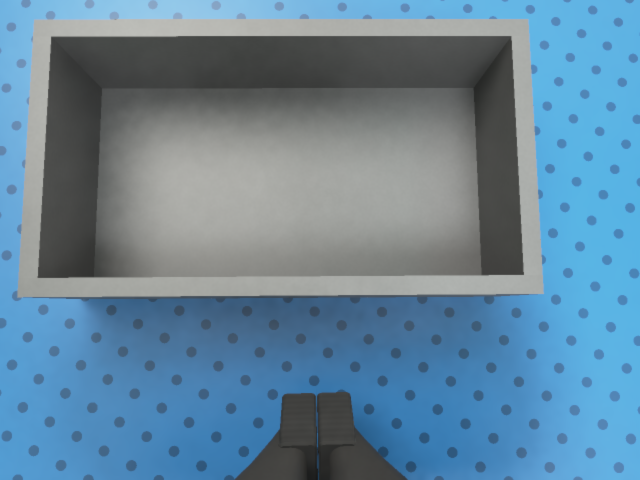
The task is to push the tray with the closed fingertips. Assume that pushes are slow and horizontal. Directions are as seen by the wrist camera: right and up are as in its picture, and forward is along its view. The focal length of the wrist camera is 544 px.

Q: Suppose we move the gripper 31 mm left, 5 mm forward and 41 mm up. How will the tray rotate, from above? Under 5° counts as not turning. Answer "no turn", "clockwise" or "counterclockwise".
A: clockwise
